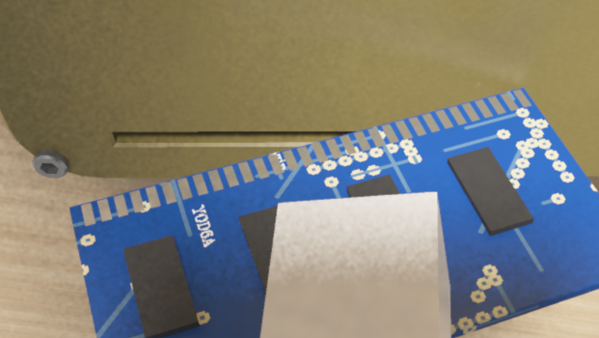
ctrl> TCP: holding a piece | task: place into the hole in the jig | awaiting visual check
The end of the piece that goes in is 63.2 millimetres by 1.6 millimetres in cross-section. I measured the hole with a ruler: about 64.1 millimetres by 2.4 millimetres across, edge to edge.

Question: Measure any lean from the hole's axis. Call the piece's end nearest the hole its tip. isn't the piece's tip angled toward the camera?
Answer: no

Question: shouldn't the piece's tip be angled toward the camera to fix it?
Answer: yes

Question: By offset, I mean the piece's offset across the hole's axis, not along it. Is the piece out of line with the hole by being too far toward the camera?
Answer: Yes

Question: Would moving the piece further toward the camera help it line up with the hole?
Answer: No

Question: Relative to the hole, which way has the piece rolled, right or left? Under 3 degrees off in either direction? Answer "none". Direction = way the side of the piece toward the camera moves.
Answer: none

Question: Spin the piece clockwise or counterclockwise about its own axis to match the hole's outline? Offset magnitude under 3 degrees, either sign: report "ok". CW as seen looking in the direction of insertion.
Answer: ok
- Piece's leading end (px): (312, 146)
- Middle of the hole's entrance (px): (326, 138)
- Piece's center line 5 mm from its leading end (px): (323, 171)
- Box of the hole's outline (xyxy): [113, 132, 534, 145]
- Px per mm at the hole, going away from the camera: 4.6
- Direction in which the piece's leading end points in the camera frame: [-0.38, -0.73, 0.57]
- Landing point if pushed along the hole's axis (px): (316, 88)
